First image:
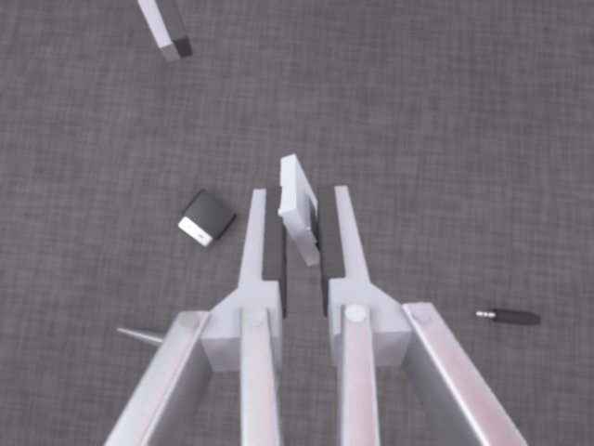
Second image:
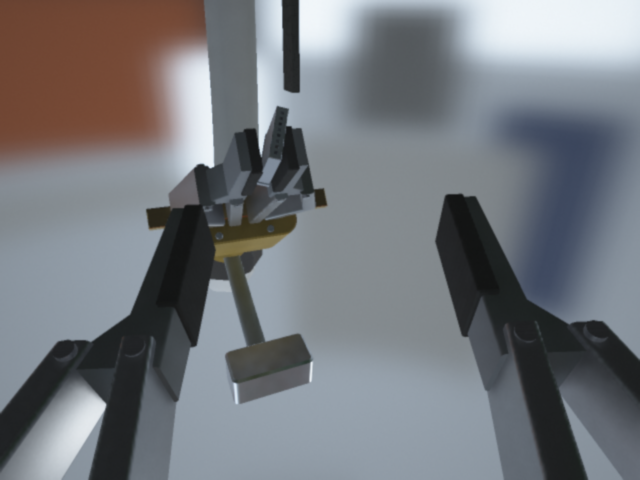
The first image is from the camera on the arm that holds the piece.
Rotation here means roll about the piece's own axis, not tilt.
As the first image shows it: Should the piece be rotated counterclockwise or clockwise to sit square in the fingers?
Clockwise

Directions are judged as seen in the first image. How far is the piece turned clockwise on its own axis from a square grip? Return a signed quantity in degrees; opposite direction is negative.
-19

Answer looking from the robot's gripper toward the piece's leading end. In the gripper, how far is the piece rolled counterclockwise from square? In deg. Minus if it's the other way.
19
